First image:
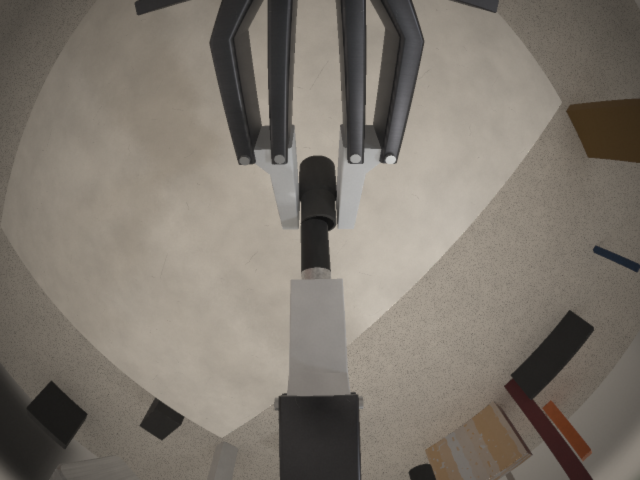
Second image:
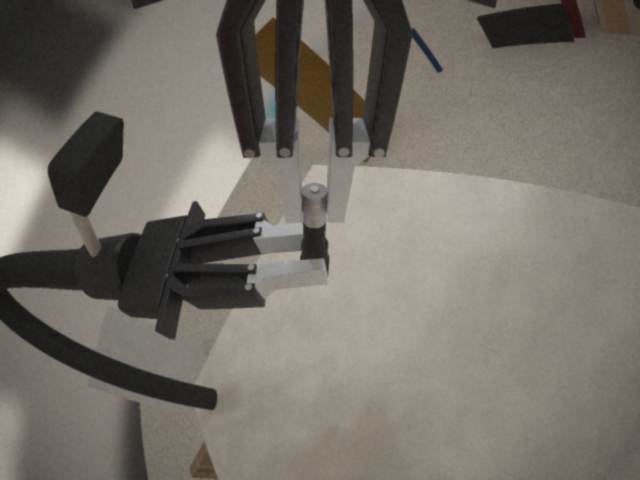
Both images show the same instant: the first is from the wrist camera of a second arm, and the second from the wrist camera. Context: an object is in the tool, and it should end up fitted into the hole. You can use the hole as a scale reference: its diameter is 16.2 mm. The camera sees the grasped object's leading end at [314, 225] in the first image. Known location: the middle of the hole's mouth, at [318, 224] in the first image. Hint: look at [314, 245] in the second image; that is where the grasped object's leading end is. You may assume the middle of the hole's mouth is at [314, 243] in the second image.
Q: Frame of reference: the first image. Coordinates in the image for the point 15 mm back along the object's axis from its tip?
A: [315, 251]

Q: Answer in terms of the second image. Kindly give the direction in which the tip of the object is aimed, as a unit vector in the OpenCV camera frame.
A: [-0.02, 0.61, 0.79]

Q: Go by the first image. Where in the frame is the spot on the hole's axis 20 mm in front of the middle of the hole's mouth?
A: [319, 258]

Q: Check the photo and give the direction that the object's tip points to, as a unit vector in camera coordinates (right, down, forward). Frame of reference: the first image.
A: [-0.04, -0.87, 0.48]

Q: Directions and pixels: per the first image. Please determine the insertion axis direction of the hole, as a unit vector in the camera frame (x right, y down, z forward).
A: [-0.03, -0.87, 0.49]

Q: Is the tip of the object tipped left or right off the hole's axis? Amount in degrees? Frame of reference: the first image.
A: 1 degree left

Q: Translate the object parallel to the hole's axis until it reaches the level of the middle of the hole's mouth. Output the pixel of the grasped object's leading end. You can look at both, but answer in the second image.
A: [314, 246]

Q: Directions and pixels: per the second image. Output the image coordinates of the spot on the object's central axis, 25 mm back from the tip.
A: [314, 221]

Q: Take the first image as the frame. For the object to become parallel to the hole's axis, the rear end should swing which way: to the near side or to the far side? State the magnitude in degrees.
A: 0 degrees

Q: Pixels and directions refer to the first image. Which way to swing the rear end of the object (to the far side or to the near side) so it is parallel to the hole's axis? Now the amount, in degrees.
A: 0 degrees

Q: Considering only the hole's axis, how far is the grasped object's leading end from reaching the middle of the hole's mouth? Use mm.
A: 1 mm

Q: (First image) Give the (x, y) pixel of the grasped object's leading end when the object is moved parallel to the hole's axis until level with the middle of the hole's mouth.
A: [314, 224]

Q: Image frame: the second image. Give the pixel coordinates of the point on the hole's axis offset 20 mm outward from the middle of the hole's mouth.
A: [314, 224]
